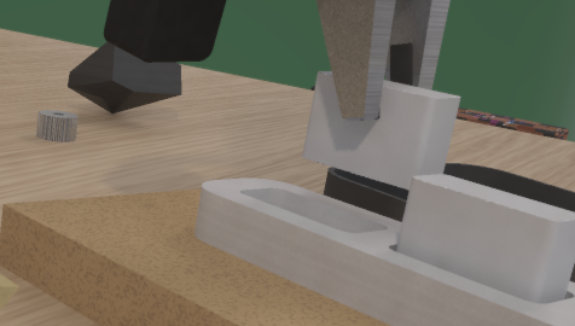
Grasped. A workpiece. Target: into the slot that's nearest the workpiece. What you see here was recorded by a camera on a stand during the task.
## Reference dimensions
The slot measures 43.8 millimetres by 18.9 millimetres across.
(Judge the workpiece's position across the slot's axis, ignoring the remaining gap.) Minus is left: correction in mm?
-13.9 mm

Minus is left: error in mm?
13.9 mm

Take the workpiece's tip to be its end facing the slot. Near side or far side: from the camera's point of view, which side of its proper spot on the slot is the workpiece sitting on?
Far side

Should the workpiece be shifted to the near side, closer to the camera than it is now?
Yes

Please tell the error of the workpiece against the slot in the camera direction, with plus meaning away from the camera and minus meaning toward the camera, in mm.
+12.7 mm
